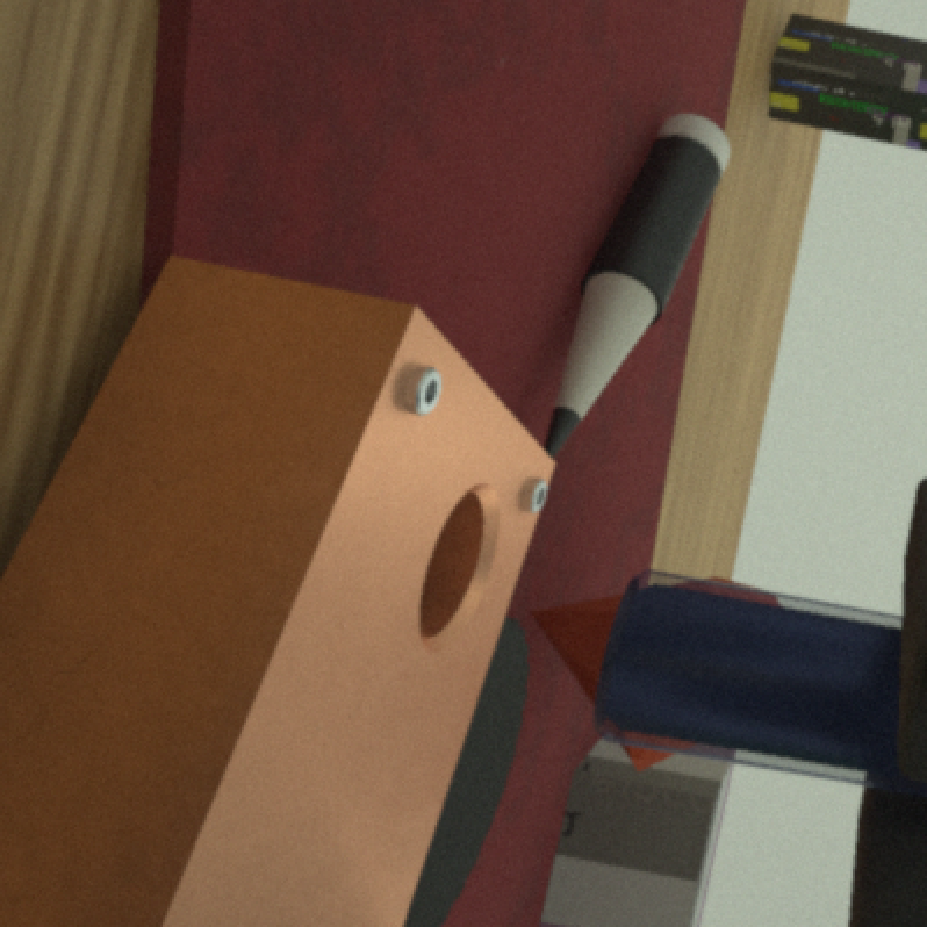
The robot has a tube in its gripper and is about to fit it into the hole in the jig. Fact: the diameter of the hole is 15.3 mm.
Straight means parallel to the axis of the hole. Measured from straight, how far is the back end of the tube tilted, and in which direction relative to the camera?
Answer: 3°, away from the camera
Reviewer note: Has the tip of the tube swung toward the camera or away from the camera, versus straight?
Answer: The tip has swung 3° toward the camera.
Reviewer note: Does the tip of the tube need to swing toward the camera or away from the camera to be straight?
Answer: The tip needs to swing 3° away from the camera.
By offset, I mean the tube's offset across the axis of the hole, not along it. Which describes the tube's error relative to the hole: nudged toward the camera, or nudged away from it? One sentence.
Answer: It's nudged toward the camera.
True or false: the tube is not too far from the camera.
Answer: True
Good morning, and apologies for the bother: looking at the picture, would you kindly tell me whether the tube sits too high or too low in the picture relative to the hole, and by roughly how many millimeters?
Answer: Too low, by 4.7 mm
